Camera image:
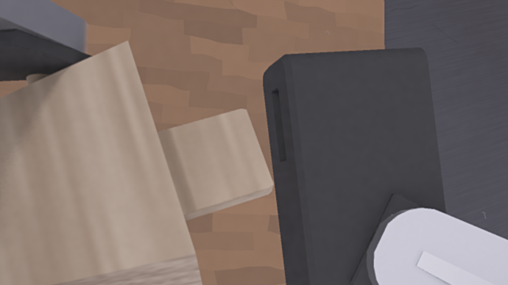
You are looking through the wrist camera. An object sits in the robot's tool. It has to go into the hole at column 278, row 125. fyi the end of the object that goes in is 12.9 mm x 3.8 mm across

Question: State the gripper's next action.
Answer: Tilt the object's tail end 10.7° up in the image and 3.8° toward the camera, pivoting on its tip. Twist it 18.3° clockwise, as seen from its tail end. Move the object 3.9 mm up in the image and 27.0 mm away from the camera. Then push it straight in.
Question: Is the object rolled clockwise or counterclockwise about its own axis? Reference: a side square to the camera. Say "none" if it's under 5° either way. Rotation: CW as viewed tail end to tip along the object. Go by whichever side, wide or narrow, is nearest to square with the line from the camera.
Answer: Counterclockwise
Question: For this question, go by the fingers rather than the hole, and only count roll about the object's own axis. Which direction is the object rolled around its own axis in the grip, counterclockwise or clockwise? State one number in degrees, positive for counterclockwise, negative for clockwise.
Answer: 17.1
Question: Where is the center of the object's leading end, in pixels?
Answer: (259, 150)
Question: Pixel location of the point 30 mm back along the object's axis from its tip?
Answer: (48, 213)
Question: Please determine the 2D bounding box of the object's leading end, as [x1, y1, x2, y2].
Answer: [245, 109, 273, 191]
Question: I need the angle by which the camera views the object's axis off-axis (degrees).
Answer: 80.8°
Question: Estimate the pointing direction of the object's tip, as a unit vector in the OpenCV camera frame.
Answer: [0.92, -0.29, 0.26]
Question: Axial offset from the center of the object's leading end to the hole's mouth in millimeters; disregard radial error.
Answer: 10.9 mm
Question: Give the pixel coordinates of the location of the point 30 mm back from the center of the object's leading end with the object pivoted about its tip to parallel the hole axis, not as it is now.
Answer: (37, 173)
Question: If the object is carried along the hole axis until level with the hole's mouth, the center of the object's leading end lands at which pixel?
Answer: (327, 143)
